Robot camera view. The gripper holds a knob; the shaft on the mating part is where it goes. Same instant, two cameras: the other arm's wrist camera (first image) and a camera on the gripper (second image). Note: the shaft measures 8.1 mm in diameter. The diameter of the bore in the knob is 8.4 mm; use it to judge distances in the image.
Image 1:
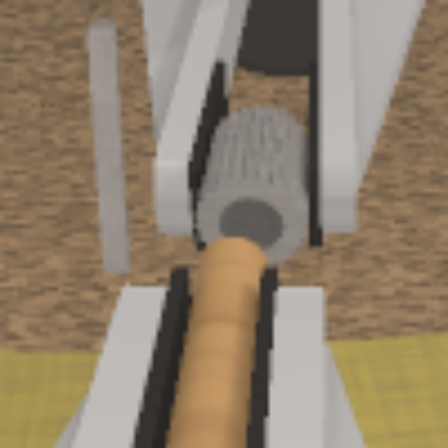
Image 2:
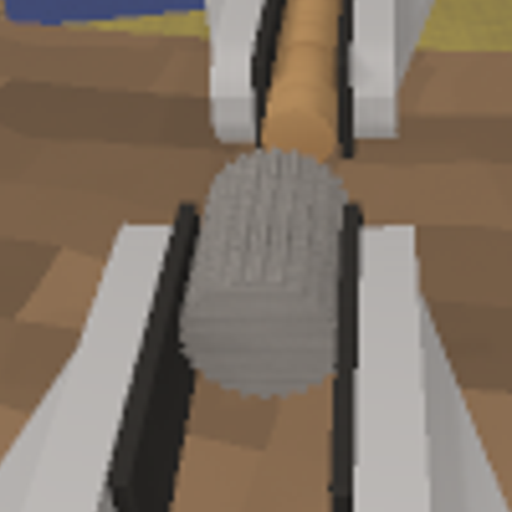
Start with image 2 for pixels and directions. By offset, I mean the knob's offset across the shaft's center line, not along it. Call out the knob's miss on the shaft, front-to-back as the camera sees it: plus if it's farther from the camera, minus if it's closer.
+1.6 mm

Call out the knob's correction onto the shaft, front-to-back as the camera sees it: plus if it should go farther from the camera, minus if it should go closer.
-1.6 mm

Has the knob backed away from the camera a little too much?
Yes

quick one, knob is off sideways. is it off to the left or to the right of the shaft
to the left
